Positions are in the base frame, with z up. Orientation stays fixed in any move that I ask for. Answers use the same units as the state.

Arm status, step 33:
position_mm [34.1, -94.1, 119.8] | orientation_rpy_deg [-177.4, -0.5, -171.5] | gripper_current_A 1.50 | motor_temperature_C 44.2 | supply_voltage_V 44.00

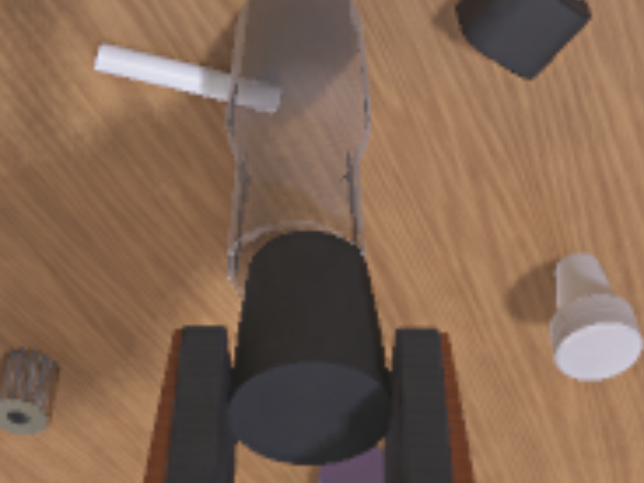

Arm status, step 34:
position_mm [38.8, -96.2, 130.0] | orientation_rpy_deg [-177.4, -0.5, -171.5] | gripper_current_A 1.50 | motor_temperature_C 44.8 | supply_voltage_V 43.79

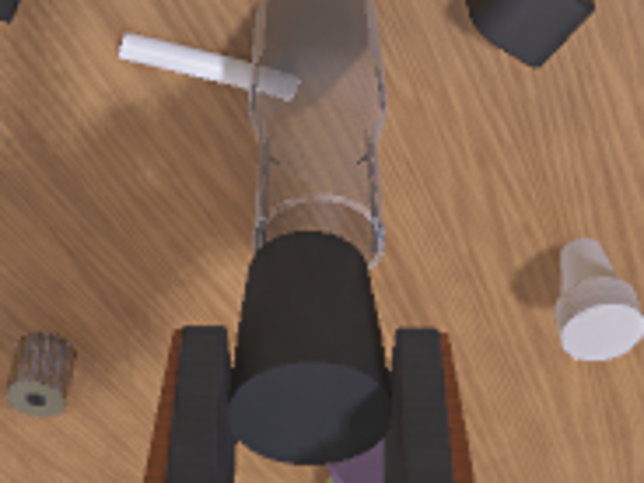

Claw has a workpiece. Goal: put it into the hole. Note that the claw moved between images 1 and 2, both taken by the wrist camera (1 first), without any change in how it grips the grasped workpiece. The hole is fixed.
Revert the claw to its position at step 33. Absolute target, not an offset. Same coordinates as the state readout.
[34.1, -94.1, 119.8]
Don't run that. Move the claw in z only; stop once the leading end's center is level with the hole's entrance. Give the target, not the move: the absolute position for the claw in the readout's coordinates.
[38.8, -96.2, 108.5]
